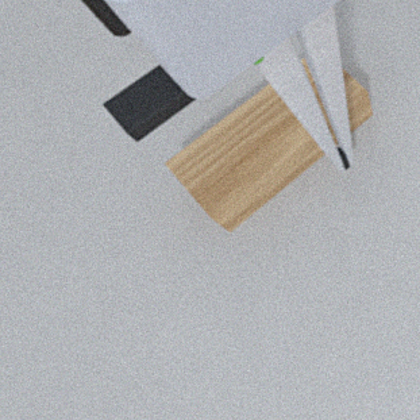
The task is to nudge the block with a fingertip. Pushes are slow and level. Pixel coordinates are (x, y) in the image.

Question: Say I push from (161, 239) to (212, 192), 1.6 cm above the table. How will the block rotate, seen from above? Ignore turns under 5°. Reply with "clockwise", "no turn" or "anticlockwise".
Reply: no turn
